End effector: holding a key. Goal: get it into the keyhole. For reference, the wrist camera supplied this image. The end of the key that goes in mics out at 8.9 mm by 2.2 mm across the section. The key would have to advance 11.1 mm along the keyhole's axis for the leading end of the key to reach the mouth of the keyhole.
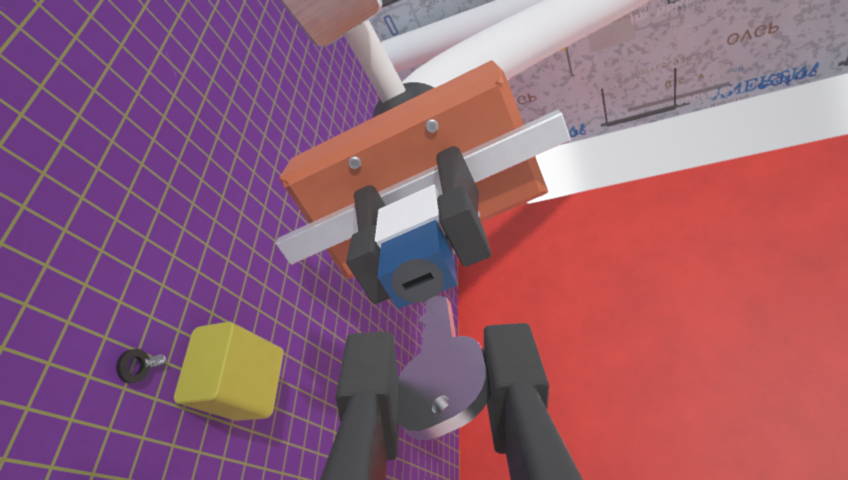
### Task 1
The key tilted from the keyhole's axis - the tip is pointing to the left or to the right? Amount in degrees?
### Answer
1° left
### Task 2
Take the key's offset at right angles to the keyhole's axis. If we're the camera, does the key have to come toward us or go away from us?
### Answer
away from us
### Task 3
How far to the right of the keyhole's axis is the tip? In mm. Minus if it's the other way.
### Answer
3.9
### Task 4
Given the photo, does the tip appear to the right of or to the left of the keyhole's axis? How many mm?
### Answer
3.9 mm right
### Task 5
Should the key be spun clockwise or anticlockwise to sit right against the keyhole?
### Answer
clockwise
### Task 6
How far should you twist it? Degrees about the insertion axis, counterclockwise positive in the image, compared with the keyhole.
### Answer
-6
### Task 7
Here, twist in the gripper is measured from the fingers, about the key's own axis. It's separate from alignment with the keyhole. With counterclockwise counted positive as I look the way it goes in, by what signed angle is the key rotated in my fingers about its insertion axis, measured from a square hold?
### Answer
28°
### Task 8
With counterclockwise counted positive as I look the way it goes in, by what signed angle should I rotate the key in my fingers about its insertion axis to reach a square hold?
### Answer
-28°
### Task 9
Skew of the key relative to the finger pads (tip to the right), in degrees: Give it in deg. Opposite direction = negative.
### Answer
-2
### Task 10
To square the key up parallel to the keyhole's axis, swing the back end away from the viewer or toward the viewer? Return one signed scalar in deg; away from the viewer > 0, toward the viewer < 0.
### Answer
0
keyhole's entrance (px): [417, 281]
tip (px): [432, 301]
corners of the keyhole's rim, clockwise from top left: [401, 284], [430, 271], [434, 278], [405, 290]
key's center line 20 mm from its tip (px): [438, 352]
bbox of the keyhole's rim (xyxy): [401, 271, 434, 290]
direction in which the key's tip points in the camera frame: [-0.05, -0.48, 0.87]
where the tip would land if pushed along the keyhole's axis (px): [431, 278]
